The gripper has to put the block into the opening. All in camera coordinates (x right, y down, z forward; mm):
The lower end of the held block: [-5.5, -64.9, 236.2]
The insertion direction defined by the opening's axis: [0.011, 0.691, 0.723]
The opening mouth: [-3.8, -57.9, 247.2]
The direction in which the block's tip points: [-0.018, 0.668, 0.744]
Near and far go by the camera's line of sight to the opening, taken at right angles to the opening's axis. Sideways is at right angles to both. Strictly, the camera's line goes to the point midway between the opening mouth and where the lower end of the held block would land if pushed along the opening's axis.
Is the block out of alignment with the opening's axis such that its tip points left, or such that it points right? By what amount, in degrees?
Left, 2°

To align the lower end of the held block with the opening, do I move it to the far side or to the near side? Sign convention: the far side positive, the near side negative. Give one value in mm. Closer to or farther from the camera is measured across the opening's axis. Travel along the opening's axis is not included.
2.5

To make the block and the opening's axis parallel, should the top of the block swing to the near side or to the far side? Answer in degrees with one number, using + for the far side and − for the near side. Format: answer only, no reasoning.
2

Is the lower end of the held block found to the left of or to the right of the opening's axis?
Left
